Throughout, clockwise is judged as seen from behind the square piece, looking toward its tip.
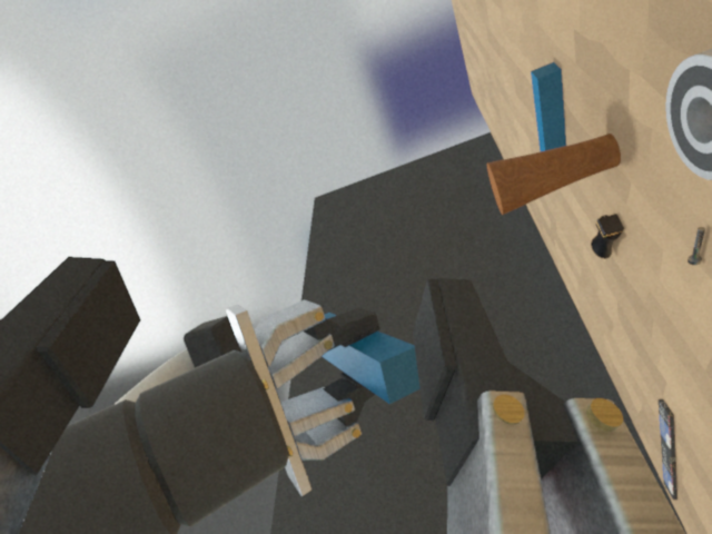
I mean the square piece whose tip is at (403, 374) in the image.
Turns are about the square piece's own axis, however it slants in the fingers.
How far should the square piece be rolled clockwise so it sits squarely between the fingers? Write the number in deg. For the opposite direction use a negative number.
4
